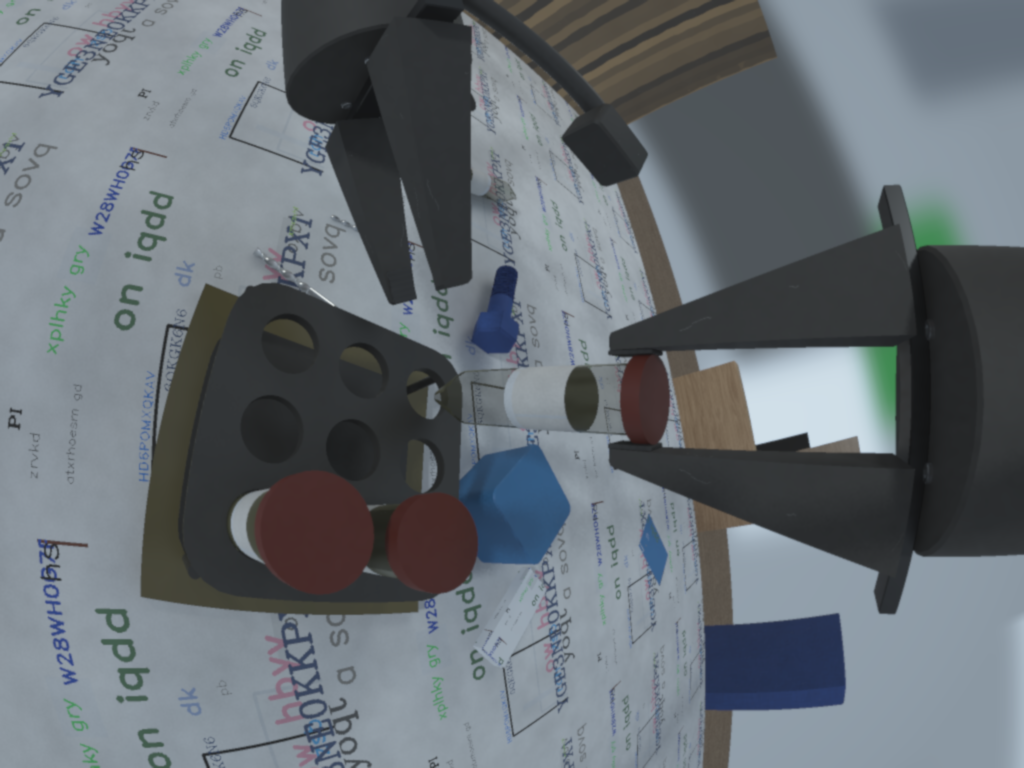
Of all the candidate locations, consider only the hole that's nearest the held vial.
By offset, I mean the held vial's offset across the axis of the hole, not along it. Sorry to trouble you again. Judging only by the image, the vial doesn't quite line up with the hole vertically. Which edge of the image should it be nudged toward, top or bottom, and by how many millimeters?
Top, 3.6 mm

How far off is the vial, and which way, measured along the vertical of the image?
3.6 mm toward the bottom

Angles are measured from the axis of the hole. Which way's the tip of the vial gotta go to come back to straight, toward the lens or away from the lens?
Toward

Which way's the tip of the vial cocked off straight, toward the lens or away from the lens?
Away

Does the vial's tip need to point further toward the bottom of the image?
Yes

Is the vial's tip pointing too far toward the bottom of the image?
No

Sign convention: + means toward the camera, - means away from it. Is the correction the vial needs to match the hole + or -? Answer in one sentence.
The correction is +.

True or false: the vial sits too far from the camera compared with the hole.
True

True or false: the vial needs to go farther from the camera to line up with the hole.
False
